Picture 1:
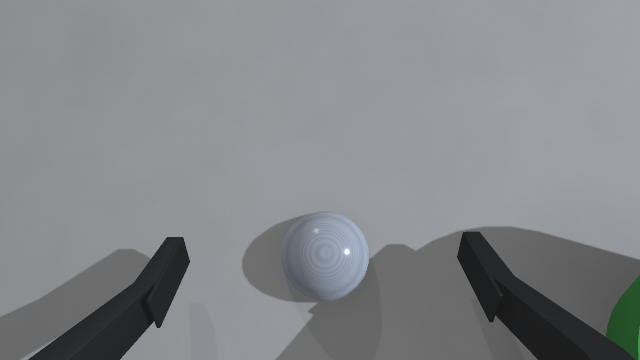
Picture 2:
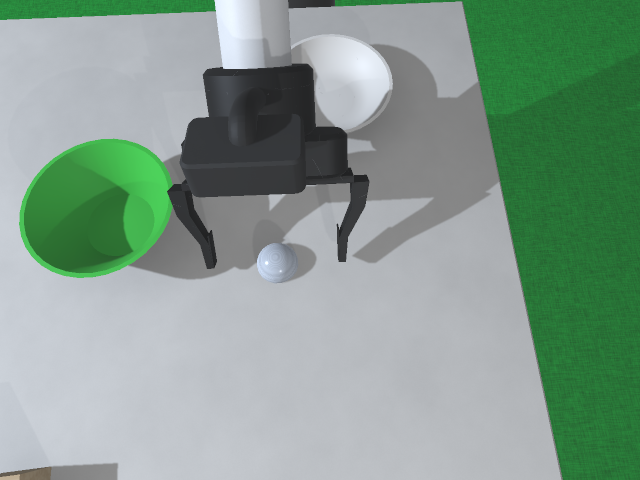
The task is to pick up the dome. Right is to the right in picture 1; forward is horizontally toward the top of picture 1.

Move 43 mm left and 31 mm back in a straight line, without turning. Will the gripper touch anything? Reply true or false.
false
